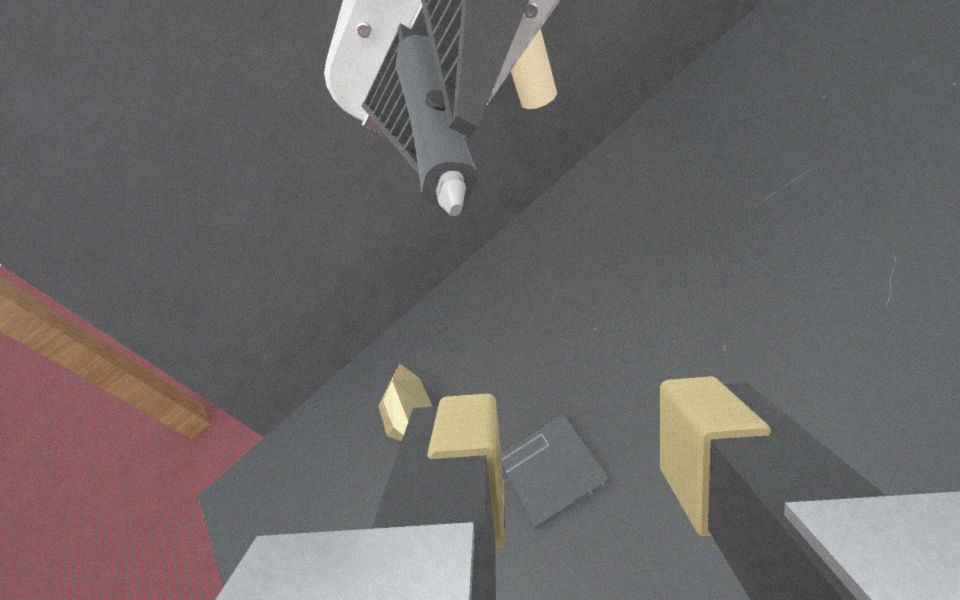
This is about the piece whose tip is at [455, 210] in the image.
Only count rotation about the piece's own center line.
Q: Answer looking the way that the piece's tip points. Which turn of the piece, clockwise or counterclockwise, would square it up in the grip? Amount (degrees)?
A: 15° counterclockwise
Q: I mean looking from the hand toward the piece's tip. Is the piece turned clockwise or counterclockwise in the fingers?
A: clockwise
